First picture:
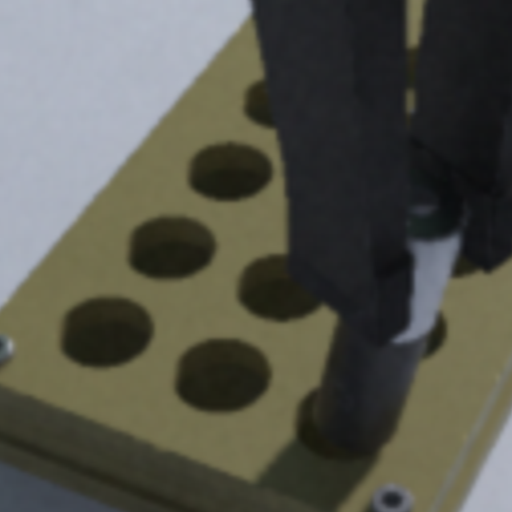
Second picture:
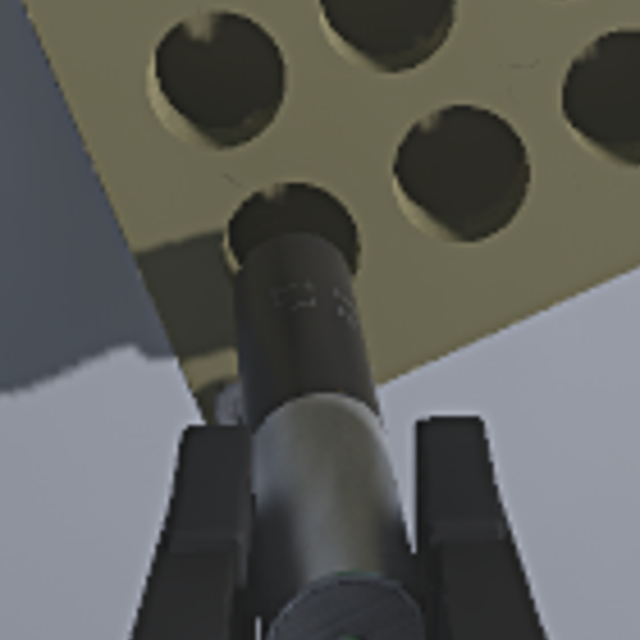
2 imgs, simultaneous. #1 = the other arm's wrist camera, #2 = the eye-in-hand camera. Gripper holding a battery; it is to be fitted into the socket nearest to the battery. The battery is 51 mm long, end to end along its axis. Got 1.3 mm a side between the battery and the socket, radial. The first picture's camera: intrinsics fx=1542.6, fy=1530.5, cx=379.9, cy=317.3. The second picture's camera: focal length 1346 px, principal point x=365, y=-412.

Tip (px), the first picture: x=355, y=417
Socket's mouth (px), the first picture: x=343, y=420
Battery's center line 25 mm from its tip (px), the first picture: x=384, y=319
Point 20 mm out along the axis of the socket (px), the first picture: x=345, y=341
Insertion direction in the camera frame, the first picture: [-0.03, 0.67, 0.74]
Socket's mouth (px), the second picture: x=291, y=251
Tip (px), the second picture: x=291, y=287
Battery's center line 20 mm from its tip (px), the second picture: x=309, y=403
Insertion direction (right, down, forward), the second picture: [-0.03, 0.02, 1.00]
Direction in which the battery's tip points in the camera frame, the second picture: [-0.15, -0.10, 0.98]
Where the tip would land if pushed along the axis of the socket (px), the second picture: x=292, y=273
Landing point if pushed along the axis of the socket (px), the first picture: x=355, y=429
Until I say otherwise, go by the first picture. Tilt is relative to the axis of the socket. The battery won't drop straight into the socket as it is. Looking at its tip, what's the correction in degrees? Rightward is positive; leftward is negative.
+9°
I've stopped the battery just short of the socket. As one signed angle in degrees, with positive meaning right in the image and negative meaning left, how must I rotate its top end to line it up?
-9°
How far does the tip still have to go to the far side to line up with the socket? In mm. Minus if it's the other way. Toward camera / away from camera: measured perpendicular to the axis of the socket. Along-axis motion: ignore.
+1.9
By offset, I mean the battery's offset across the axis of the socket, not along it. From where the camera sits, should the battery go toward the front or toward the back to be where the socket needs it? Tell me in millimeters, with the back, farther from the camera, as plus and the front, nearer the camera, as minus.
+1.9 mm
